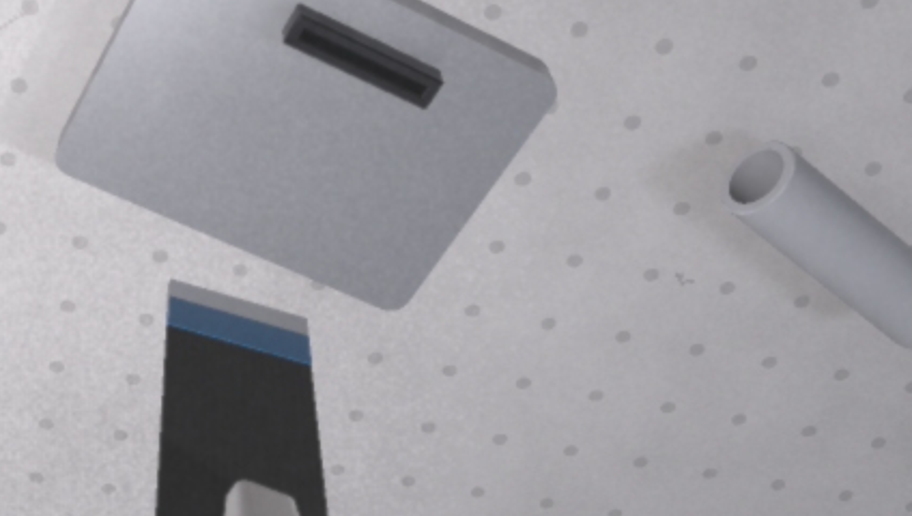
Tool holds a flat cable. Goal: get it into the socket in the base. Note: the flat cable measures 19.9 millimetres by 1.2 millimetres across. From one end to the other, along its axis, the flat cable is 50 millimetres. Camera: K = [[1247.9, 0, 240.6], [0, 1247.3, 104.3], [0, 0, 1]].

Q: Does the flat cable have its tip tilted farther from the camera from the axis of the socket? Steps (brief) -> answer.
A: Tip at (238, 301)
30 mm back along its center line: (242, 453)
If it were straight, that would be at (237, 461)
The difference has a component of 7.6 px closer to the camera
At about 6.45 px/mm, that's 7.6 / 6.45 = 1.2 mm
Its rear end leans asin(1.2 / 30) = 2° that way, so its tip points farther from the camera
Final answer: Yes
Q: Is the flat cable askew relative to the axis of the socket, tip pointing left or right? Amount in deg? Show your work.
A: Tip at (238, 301)
30 mm back along its center line: (242, 453)
If it were straight, that would be at (237, 461)
The difference has a component of 6.0 px right
At about 8.65 px/mm, that's 6.0 / 8.65 = 0.7 mm
Its rear end leans asin(0.7 / 30) = 1° that way, so its tip points left
Final answer: Left, 1°
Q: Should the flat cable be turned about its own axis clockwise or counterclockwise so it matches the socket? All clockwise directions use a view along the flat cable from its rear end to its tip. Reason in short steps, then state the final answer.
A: Across its tip, its midline runs from (169, 281) to (305, 321)
Matched to the socket, that would run from (172, 274) to (301, 328)
So it's rolled about 7° counterclockwise
Final answer: Clockwise
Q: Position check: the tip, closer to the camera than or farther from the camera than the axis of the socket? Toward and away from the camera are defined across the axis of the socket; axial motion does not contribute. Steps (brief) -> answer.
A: Tip at (238, 301), socket at (364, 64)
Gap along the axis ≈ 23.4 mm
Pushed straight in, it lands at (238, 207)
Its miss has a component of 132.4 px farther from the camera
Scale that way ≈ 5.82 px/mm
Offset = 132.4 / 5.82 = 22.7 mm
Final answer: Farther
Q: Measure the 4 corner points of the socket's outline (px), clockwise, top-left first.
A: (305, 30), (427, 88), (421, 97), (299, 39)
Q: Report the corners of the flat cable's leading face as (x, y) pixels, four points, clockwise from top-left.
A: (170, 278), (307, 318), (304, 324), (167, 284)
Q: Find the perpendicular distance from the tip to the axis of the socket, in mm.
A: 30.5 mm
